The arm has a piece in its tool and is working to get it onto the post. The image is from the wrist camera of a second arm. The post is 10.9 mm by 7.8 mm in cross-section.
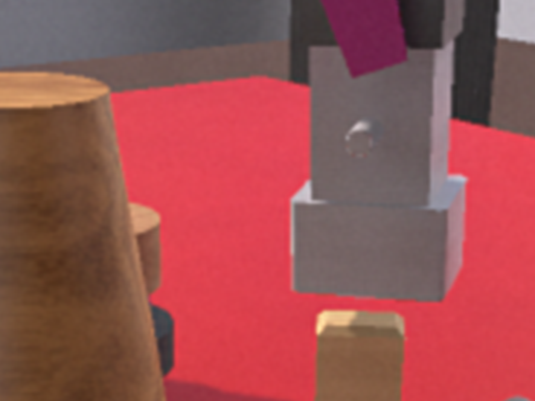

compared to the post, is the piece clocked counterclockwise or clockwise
clockwise
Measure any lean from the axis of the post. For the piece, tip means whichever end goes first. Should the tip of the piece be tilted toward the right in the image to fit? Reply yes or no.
no
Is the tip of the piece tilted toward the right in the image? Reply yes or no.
yes
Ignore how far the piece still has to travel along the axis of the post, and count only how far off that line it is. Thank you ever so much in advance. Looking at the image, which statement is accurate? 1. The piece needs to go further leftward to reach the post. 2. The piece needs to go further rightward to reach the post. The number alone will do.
1
